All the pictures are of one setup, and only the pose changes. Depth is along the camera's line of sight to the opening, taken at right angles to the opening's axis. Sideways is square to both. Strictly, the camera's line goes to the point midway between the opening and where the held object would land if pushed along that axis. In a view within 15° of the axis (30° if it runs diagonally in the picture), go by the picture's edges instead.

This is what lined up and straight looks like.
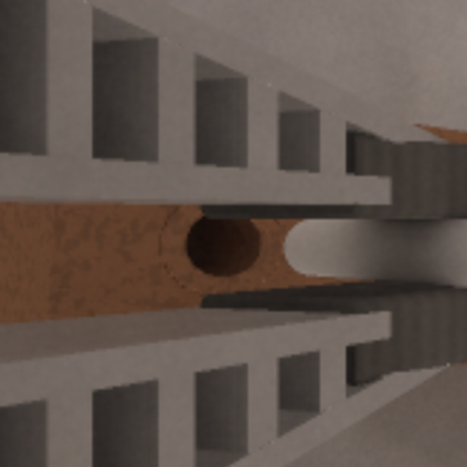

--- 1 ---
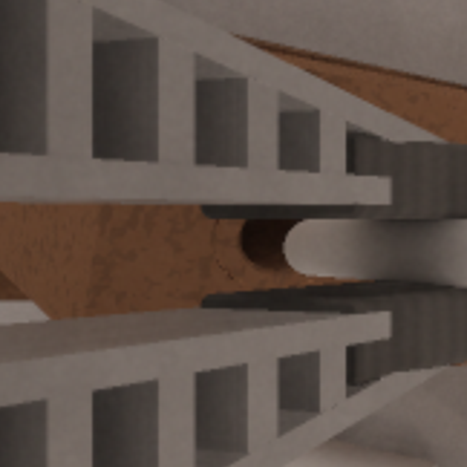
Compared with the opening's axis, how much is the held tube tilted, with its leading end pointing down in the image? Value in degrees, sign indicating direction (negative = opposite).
11
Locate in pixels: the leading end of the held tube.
(314, 247)
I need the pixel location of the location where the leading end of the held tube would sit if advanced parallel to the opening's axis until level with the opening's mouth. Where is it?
(295, 237)

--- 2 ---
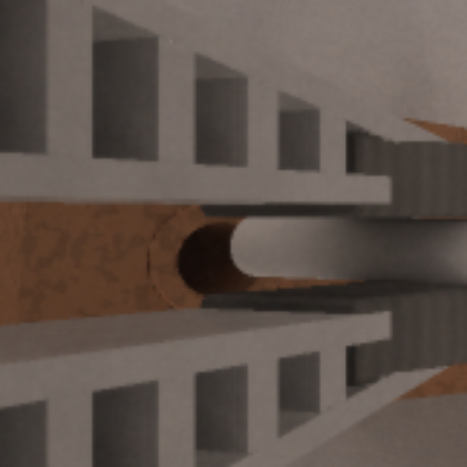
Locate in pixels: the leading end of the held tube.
(258, 245)
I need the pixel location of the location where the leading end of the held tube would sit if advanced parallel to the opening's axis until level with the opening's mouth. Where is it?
(217, 243)

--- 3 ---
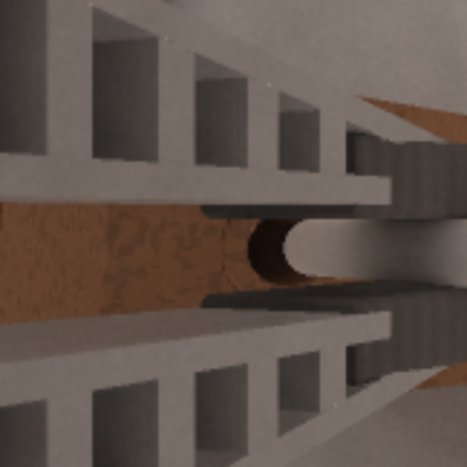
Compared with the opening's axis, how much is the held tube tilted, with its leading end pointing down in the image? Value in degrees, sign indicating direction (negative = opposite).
0
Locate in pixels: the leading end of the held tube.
(314, 247)
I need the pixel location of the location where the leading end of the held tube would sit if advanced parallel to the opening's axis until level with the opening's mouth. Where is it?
(293, 246)

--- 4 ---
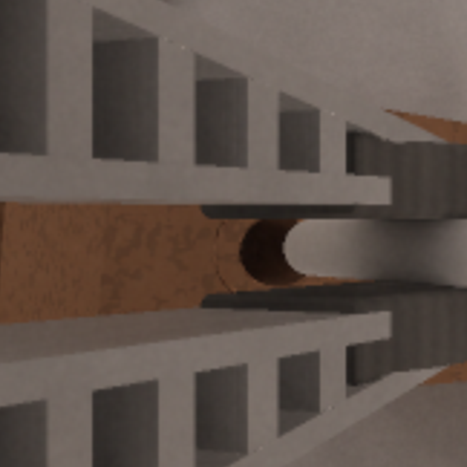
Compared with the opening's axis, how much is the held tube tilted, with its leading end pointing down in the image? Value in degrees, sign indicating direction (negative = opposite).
0
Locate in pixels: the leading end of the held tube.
(314, 247)
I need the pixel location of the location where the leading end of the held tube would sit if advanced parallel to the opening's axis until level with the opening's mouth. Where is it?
(274, 246)
